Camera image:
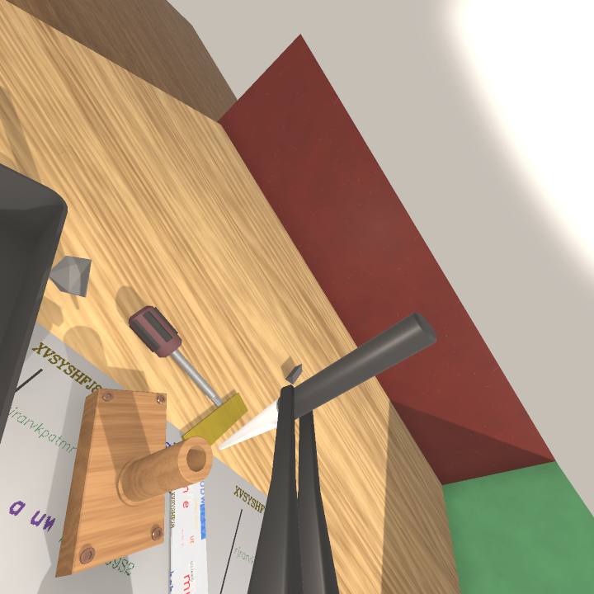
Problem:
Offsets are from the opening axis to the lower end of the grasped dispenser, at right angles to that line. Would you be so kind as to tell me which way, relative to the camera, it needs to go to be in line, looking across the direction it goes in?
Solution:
Toward the camera
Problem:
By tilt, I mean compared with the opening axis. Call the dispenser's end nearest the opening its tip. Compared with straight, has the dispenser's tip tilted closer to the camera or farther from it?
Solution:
Farther from the camera.
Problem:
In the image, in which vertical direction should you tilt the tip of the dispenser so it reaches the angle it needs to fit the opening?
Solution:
Up
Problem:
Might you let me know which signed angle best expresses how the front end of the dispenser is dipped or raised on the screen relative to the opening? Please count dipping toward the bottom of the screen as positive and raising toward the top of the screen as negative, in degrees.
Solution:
+5.6°
